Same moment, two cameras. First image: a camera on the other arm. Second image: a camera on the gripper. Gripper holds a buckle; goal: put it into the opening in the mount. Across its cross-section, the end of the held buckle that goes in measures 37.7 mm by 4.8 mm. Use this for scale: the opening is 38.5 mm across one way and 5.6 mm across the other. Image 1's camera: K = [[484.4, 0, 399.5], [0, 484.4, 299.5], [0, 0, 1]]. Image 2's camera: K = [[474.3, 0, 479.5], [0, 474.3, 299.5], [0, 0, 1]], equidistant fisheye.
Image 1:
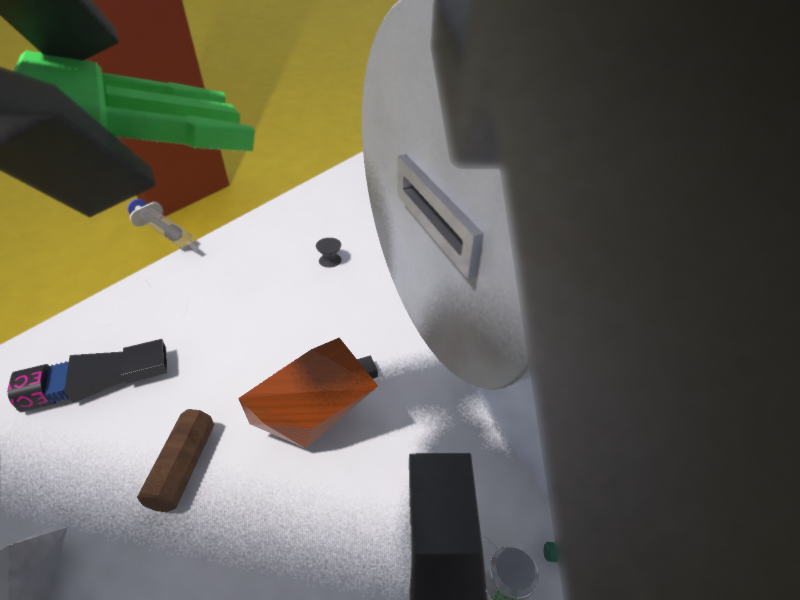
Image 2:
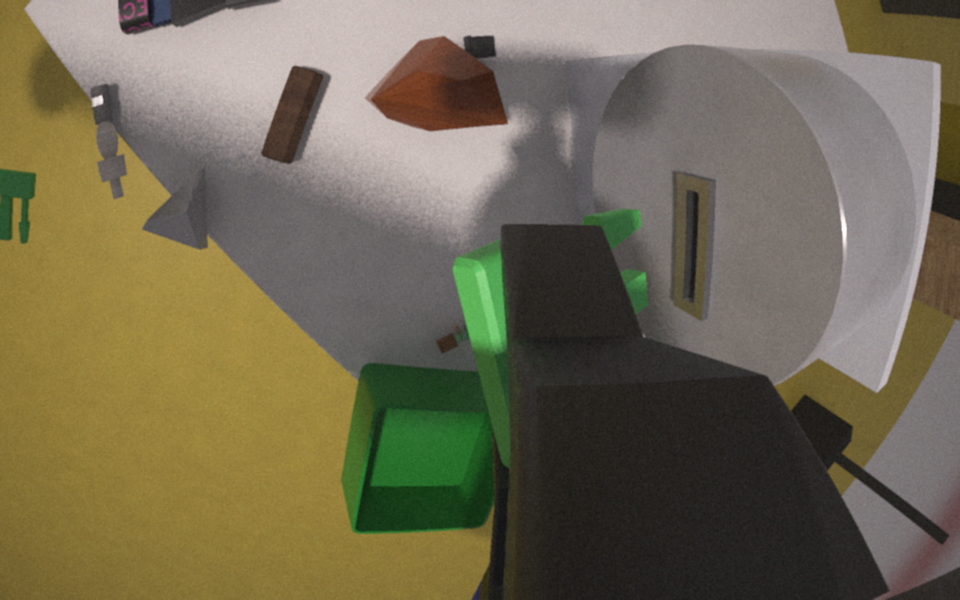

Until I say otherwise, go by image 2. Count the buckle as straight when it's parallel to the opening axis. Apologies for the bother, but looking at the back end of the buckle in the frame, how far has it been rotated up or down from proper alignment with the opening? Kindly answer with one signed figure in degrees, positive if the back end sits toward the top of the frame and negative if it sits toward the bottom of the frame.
-10°
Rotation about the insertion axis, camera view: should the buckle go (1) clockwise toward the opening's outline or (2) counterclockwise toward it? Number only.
1
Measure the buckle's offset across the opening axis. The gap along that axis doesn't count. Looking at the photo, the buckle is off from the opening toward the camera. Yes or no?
Yes
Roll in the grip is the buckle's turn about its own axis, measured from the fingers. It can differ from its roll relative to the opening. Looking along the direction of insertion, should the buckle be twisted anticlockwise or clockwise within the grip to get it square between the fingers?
clockwise
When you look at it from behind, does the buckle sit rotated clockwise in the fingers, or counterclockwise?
counterclockwise
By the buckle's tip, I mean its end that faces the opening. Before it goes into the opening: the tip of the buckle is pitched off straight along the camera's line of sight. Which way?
Away from the lens
